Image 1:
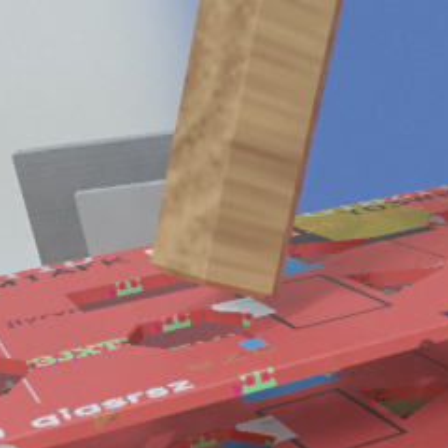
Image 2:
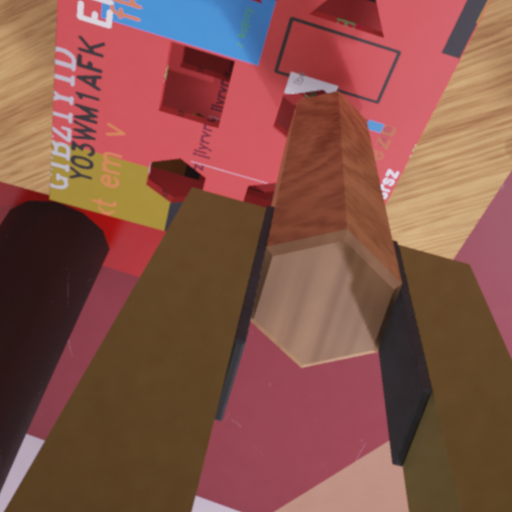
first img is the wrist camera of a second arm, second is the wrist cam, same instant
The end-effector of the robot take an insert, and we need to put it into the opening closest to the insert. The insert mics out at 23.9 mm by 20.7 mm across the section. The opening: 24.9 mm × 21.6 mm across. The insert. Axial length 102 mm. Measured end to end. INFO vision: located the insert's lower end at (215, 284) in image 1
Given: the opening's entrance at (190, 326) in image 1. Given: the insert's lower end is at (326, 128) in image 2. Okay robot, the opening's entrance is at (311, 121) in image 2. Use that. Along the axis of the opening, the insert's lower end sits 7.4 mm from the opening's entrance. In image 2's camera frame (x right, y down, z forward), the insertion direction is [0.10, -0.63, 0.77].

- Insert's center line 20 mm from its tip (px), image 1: (240, 166)
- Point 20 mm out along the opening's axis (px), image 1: (165, 212)
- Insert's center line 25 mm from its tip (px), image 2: (326, 153)
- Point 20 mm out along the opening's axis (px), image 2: (303, 164)
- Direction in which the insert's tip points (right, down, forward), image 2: [0.00, -0.27, 0.96]
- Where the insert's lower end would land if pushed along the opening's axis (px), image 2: (329, 113)
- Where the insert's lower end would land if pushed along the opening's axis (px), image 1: (223, 325)
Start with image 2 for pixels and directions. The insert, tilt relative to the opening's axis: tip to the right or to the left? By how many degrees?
2 degrees left
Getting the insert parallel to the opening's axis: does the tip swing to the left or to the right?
Right
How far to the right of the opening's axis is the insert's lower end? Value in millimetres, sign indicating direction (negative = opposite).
5
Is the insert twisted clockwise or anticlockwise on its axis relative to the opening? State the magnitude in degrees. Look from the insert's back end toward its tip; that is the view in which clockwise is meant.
1 degree anticlockwise
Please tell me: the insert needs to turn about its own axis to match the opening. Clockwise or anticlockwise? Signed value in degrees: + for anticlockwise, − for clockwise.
-1
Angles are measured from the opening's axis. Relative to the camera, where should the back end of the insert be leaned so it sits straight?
Away from the camera
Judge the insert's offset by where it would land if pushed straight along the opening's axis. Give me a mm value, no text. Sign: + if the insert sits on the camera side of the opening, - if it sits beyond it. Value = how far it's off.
4
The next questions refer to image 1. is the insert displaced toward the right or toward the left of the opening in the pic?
toward the right
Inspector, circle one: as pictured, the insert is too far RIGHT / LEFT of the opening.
Right
